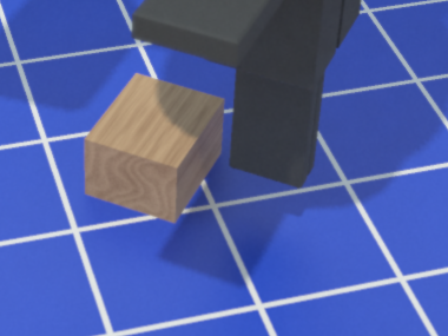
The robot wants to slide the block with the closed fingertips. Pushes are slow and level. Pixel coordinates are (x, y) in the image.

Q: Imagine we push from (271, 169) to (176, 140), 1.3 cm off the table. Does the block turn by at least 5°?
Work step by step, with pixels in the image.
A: In the image, it goes mostly left.
The center of mass is at (155, 146). Projected to the push's height, it's at (155, 133).
The push's line passes through the center of mass.
Pushing left, through the center of mass, slides it with almost no turn.
Answer: No.
